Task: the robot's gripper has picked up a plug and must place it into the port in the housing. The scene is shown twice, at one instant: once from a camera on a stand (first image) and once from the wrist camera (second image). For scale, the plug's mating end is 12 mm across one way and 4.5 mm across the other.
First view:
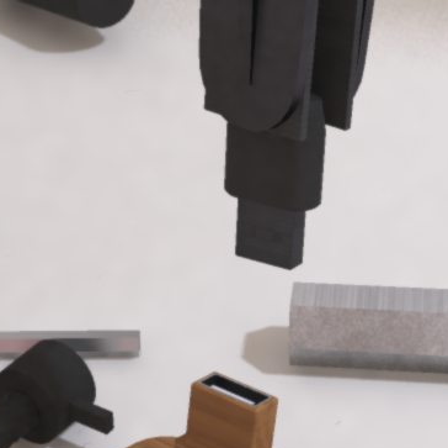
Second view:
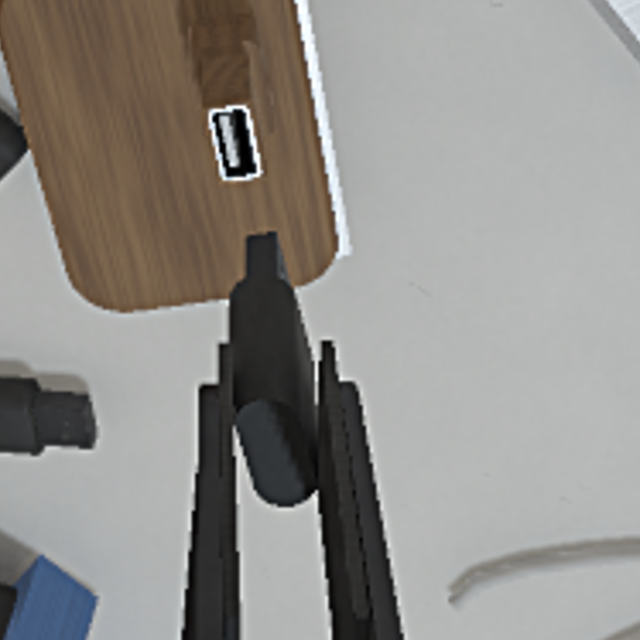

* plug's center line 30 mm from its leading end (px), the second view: [275, 442]
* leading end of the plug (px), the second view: [269, 268]
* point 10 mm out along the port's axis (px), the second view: [237, 185]
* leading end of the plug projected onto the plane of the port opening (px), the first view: [252, 386]
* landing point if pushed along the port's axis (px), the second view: [259, 148]
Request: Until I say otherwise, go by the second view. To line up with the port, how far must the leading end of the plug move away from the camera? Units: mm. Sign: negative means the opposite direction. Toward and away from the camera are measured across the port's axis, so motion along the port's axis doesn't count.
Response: -1.2
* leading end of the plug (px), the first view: [268, 259]
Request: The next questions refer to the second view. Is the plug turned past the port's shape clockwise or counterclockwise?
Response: counterclockwise
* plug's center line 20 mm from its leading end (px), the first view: [274, 155]
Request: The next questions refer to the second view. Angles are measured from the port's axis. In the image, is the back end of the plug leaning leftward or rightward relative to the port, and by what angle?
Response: Leftward, 2.0°
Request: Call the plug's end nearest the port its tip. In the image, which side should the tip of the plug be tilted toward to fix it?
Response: Left
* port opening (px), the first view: [234, 389]
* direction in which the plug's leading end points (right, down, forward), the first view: [-0.01, 0.92, 0.39]
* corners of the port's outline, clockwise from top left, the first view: [199, 382], [215, 374], [270, 397], [254, 406]
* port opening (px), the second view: [235, 143]
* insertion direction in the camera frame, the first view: [-0.08, 0.91, 0.40]
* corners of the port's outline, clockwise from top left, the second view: [210, 112], [244, 107], [258, 174], [225, 179]
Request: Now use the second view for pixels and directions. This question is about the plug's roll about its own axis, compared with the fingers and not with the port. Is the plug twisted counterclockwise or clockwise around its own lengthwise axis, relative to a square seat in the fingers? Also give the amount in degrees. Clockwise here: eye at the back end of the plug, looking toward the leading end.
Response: counterclockwise, 12.7°
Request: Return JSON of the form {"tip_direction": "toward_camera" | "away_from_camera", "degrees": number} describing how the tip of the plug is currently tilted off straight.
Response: {"tip_direction": "away_from_camera", "degrees": 3.2}
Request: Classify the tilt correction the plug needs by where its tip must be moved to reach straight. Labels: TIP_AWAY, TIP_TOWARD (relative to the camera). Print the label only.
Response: TIP_TOWARD
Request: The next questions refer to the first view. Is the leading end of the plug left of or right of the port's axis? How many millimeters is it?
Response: right, 3.2 mm
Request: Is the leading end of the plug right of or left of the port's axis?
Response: right
